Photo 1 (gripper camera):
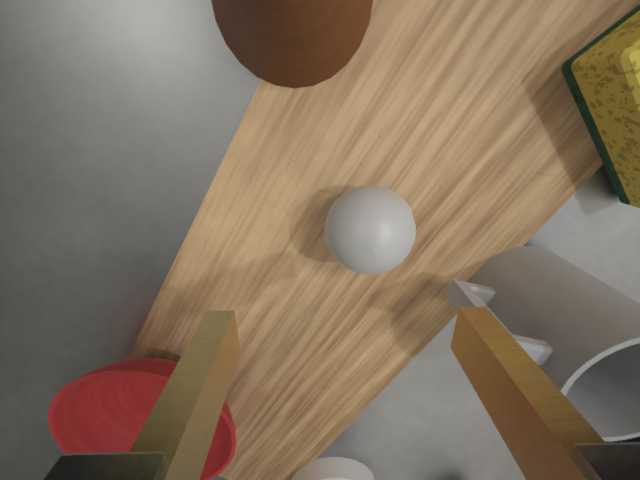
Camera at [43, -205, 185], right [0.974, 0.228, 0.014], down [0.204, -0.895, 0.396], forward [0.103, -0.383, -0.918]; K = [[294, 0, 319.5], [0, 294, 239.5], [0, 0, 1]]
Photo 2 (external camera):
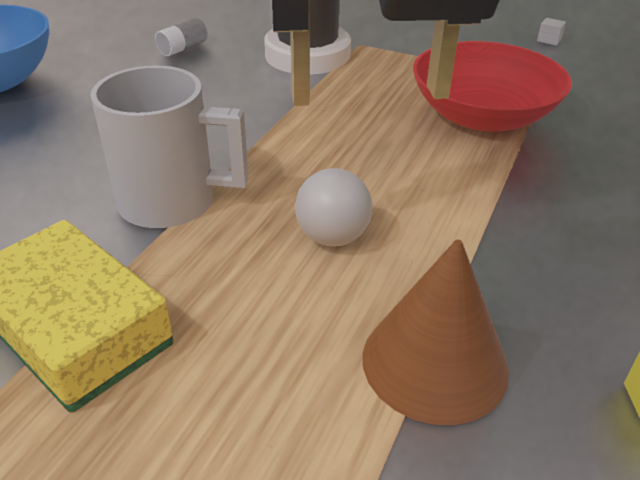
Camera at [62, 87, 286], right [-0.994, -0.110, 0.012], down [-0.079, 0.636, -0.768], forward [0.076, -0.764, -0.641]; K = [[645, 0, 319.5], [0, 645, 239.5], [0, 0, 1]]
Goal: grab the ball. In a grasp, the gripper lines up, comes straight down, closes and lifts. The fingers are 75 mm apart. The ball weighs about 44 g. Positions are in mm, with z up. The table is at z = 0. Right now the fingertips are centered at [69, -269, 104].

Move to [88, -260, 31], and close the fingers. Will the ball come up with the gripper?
Yes

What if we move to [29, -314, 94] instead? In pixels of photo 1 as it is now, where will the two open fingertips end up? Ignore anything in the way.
[134, 380] and [312, 377]

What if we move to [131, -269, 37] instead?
[373, 269] and [502, 267]

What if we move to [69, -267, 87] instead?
[248, 296] and [438, 293]

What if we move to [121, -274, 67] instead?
[363, 304] and [516, 302]
